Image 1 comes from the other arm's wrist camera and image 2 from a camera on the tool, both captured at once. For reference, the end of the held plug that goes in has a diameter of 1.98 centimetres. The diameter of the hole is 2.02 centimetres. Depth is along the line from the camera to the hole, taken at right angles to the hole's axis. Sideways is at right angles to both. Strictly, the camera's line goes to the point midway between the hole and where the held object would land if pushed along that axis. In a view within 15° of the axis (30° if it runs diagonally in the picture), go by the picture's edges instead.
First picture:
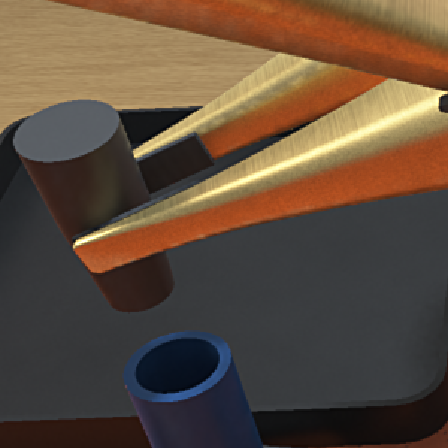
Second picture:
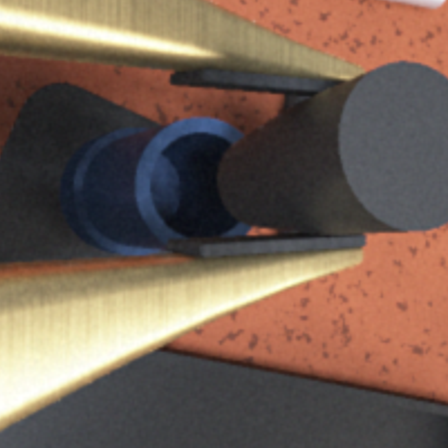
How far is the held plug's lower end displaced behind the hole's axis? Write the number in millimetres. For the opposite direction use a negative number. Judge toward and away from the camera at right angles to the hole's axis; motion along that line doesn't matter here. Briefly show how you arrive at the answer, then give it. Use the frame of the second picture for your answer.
The second picture: tip at (260, 181), hole at (202, 185)
The first picture: tip at (140, 289), hole at (177, 365)
Let g be the gap along the axis, d the offset away from the second picture's camera, and s the offset downward in the second picture
s ≈ 0.1 mm
In the second picture it looks 9.5 mm out along the axis: 0.34 g + 0.94 d = 9.5
In the first picture it looks 19.0 mm out along the axis: 0.78 g + 0.07 d + 0.62 s = 19.0
Solving: g = 24.2 mm, d = 1.4 mm
So: 1.4
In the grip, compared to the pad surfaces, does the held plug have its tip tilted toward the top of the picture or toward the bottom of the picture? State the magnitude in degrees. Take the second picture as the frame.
7° down
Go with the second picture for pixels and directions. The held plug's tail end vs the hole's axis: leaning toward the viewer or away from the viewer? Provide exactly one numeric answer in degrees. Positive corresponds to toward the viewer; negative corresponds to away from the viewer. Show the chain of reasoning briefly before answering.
If it were straight, the held plug would be seen about 23° from end-on
It's seen about 26° from end-on
Its tail end leans 26 - 23 = 3° away from the viewer, so its tip points toward the viewer
So: -3
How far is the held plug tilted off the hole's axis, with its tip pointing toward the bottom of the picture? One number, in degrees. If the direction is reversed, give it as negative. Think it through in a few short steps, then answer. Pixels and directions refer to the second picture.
Tip at (260, 181)
30 mm back along its center line: (355, 159)
If it were straight, that would be at (348, 173)
The difference has a component of 14.0 px toward the top of the picture
At about 7.44 px/mm, that's 14.0 / 7.44 = 1.9 mm
Its tail end leans asin(1.9 / 30) = 4° that way, so its tip points toward the bottom of the picture
So: 4
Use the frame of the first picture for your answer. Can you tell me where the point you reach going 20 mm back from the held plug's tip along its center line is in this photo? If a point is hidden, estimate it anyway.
(109, 221)
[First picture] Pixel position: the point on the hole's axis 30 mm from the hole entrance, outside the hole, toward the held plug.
(139, 267)
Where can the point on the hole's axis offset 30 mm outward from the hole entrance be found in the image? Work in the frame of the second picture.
(266, 180)
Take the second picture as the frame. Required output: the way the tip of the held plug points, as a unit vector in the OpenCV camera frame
[-0.45, 0.12, 0.88]
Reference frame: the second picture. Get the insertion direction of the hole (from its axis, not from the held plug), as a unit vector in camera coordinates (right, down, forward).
[-0.42, 0.06, 0.90]
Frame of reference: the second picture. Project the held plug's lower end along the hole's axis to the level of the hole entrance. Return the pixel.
(210, 185)
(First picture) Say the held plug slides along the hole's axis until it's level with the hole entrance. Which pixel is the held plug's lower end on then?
(171, 366)
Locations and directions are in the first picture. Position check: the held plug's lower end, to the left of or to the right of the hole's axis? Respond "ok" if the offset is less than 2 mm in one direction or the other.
ok
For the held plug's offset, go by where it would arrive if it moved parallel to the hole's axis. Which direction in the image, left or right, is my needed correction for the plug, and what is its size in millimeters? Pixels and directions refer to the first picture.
Right, 1.5 mm
